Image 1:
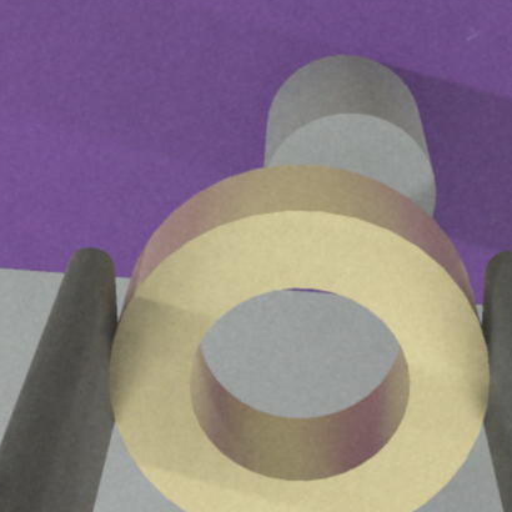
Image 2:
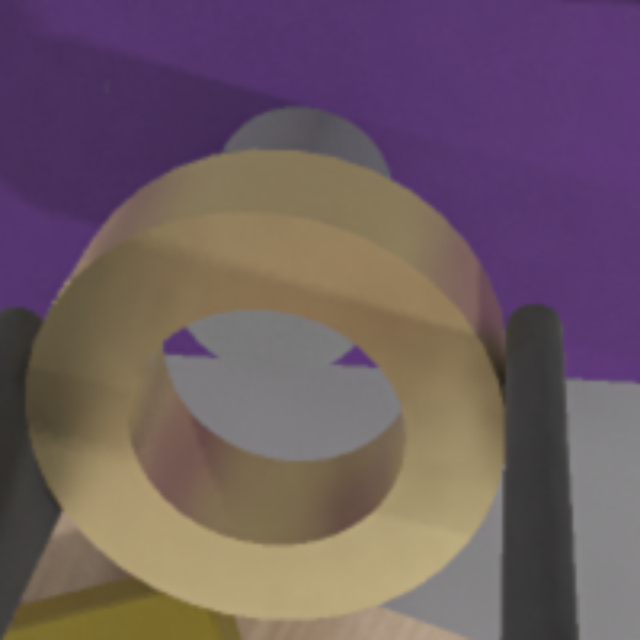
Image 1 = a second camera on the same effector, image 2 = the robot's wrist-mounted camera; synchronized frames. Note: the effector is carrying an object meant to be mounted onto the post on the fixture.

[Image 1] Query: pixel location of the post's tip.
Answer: (349, 197)
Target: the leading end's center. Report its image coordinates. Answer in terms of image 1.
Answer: (300, 329)
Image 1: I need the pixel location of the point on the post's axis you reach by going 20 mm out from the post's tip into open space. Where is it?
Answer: (353, 257)
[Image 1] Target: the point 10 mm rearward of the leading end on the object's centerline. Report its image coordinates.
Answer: (300, 370)
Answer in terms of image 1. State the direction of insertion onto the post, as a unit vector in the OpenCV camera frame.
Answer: [-0.02, -0.45, 0.89]
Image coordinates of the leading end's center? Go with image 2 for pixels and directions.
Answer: (290, 355)
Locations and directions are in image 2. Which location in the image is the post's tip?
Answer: (272, 287)
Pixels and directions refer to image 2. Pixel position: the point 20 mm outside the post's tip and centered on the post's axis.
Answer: (242, 376)
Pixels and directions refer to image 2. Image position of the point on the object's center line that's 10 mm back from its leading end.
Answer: (274, 409)
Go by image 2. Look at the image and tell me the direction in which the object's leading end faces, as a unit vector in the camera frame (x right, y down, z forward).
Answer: [0.01, -0.52, 0.85]
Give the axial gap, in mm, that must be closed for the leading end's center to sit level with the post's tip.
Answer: 27 mm
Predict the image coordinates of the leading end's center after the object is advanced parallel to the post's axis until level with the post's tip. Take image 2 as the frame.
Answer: (324, 236)
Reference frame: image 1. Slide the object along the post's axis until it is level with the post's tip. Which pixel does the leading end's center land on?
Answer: (300, 240)
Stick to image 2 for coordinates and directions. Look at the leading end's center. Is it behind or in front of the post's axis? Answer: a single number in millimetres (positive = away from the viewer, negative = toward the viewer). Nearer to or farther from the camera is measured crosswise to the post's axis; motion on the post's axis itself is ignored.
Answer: -8
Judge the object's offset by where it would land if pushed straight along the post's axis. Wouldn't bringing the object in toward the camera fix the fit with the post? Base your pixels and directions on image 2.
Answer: No
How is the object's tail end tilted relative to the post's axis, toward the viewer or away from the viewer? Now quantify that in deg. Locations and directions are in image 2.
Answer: 0°
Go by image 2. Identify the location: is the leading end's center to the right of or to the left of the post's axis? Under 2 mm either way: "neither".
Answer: Right
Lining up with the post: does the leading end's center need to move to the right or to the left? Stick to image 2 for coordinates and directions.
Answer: Left
